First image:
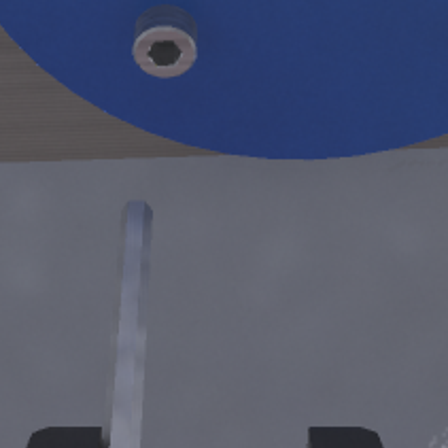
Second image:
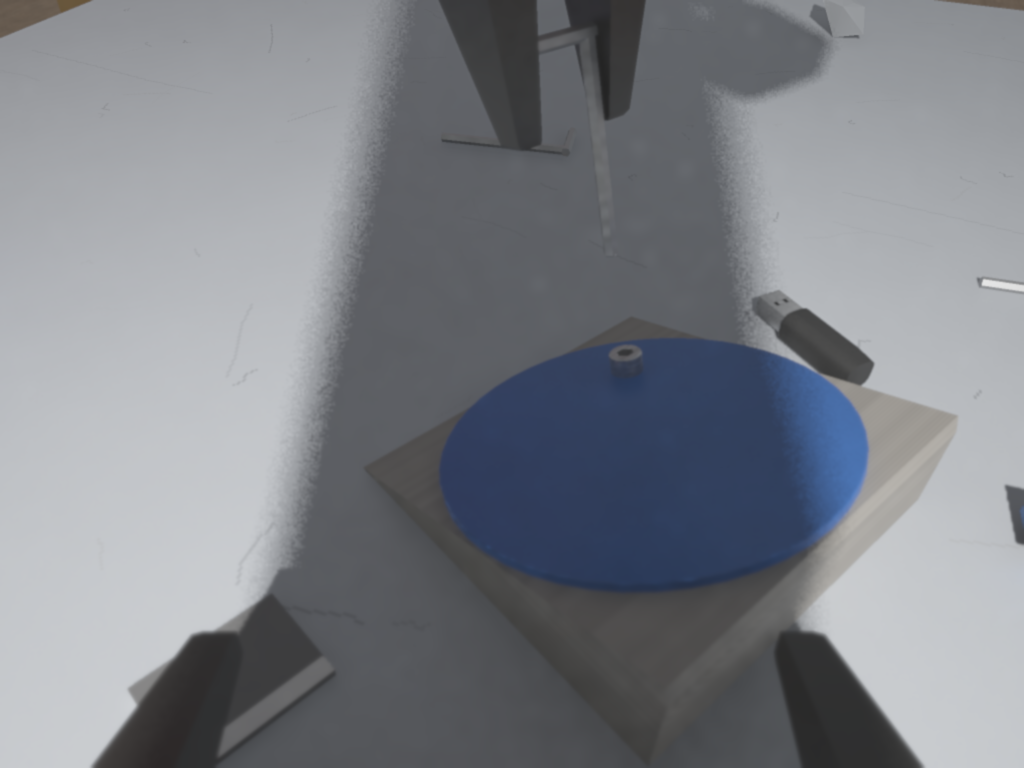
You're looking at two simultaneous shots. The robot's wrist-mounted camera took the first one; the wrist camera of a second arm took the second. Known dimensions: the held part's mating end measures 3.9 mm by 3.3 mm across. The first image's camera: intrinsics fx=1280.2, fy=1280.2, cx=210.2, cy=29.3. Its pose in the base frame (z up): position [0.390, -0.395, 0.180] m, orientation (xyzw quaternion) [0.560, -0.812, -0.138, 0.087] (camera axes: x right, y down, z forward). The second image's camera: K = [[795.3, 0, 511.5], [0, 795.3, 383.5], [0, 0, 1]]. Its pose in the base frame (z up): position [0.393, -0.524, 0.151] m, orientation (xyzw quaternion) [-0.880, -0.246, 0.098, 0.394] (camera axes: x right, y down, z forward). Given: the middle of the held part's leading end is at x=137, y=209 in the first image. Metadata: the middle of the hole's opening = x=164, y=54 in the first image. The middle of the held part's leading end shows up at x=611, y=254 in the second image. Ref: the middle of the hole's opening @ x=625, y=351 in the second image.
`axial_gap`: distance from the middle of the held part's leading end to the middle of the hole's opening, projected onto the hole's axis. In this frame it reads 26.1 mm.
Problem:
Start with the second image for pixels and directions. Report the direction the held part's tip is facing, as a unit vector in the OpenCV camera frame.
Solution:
[0.17, 0.86, 0.49]

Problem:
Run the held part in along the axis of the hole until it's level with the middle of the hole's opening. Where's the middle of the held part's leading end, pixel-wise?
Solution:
x=621, y=343

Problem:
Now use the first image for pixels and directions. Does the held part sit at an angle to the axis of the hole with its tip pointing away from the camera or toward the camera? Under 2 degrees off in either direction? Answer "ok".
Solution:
ok

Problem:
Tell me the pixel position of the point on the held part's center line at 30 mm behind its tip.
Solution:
x=123, y=411

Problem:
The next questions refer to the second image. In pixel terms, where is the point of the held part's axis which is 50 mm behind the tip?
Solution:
x=588, y=48

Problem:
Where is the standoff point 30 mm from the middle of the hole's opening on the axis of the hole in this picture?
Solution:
x=613, y=246

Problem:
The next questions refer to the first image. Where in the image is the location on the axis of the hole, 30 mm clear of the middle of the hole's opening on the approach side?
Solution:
x=157, y=205

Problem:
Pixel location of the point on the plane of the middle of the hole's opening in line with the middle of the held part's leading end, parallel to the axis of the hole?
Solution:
x=145, y=78

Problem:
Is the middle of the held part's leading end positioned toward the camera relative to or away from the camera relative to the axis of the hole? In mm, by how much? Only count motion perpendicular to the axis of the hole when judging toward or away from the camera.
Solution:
Away, 4.4 mm
